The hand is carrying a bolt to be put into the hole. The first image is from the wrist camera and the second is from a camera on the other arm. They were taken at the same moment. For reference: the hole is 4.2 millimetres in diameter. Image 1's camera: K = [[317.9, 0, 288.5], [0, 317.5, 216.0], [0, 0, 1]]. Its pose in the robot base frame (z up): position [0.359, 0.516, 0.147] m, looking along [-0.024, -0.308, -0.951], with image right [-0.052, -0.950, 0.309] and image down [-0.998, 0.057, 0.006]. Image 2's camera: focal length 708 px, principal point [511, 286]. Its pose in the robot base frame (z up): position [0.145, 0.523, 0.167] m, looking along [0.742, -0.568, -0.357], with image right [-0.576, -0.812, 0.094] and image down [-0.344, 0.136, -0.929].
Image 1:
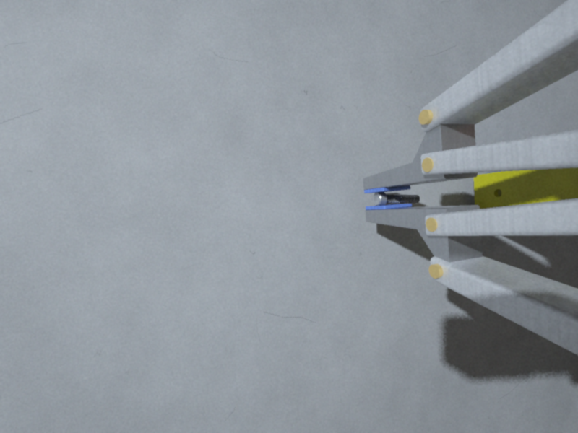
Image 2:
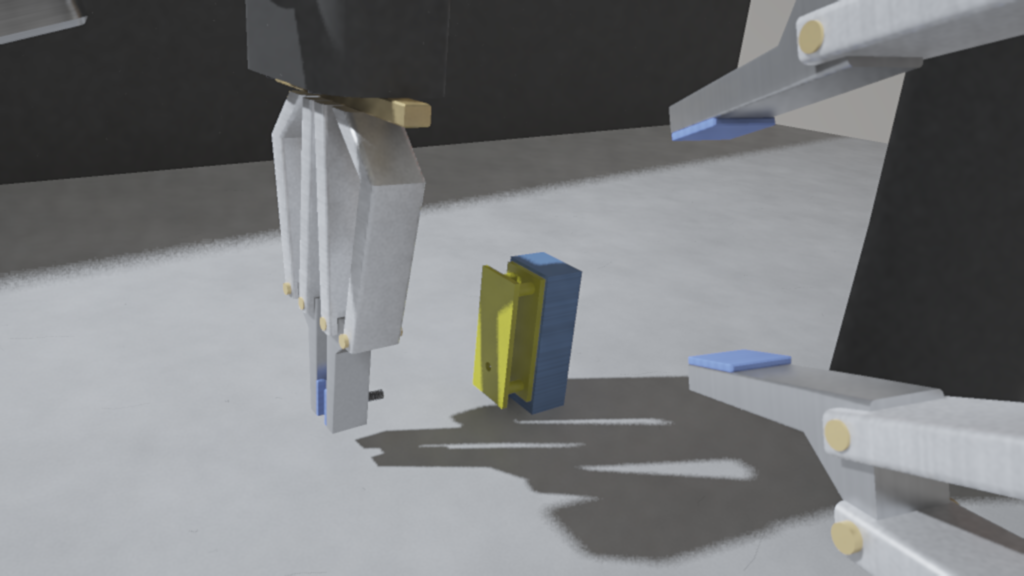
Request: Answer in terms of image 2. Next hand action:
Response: Swing the bolt's tail end 2° closer to the camera, pivoting on its leading end. Shift the bolt 0.6 mm up in the image and 0.8 mm farther from the camera. Then push it straight in.
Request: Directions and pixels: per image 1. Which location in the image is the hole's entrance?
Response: [497, 193]
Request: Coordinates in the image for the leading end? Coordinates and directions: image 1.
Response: [417, 199]
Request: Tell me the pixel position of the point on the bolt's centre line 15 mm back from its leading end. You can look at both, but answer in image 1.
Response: [389, 198]
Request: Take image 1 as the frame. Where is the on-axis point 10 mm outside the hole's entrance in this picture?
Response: [482, 193]
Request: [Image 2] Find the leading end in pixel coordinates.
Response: [382, 393]
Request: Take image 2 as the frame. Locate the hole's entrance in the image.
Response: [488, 366]
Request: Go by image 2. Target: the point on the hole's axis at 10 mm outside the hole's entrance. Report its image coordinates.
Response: [468, 371]
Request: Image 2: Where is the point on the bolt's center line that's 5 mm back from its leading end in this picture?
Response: [370, 396]
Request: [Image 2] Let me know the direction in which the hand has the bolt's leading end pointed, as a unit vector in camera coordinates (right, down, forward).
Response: [0.84, -0.12, 0.53]
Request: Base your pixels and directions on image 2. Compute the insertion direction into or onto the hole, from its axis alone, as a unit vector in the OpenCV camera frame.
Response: [0.81, -0.14, 0.57]
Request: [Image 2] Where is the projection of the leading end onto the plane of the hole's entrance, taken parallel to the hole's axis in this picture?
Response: [489, 367]
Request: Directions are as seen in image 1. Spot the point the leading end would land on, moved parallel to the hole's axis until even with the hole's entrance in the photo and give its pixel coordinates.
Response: [497, 195]
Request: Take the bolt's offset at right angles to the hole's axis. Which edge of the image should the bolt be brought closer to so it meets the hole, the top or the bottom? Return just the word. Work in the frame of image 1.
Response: top
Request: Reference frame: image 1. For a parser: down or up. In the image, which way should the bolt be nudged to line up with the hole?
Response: up
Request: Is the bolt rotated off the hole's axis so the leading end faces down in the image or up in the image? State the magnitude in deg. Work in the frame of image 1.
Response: 3° down
